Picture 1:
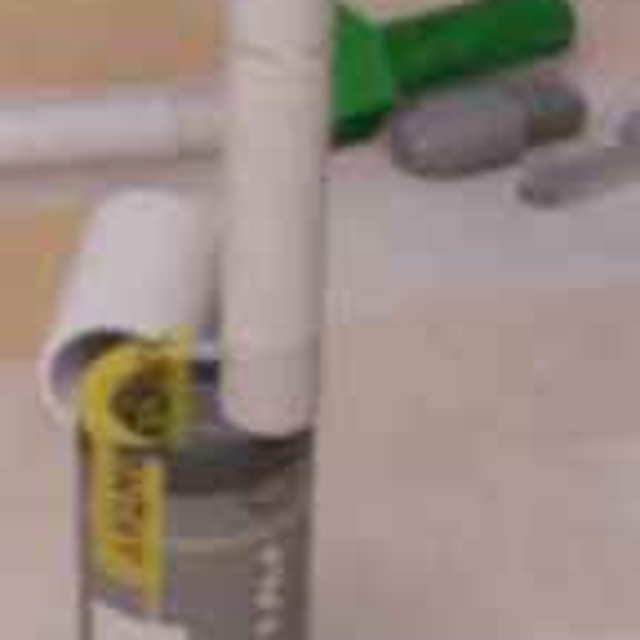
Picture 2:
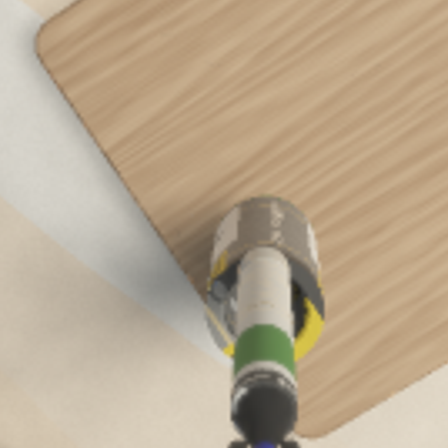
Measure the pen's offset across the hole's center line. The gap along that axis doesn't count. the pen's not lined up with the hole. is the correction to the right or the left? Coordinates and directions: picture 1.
to the left
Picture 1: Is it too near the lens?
Yes
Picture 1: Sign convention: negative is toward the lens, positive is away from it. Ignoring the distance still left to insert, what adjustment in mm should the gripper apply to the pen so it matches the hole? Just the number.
5.4
